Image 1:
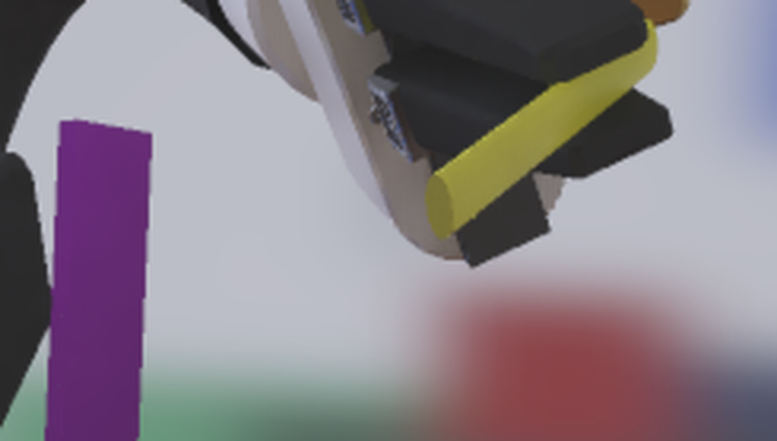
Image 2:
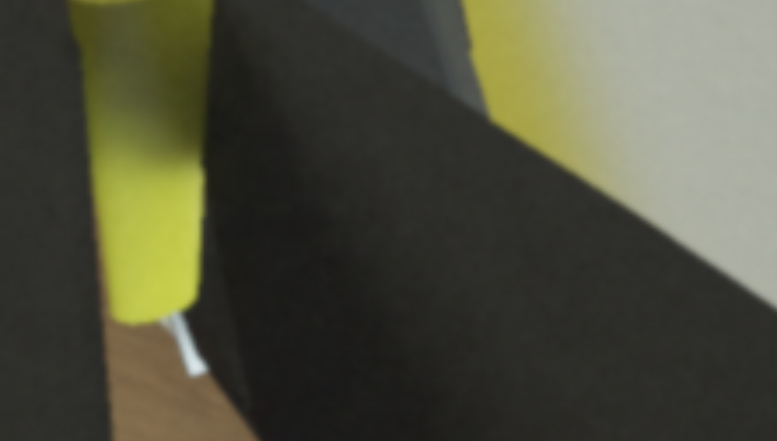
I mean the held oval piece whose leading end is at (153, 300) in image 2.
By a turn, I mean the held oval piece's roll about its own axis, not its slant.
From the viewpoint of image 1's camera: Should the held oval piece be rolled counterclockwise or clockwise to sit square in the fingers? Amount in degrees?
15 degrees counterclockwise
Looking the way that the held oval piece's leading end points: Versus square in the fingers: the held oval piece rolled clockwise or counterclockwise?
Counterclockwise
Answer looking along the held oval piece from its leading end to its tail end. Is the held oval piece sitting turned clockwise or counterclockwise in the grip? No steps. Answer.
Clockwise
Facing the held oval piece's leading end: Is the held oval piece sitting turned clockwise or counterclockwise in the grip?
Clockwise
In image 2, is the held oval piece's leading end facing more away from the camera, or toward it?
Away
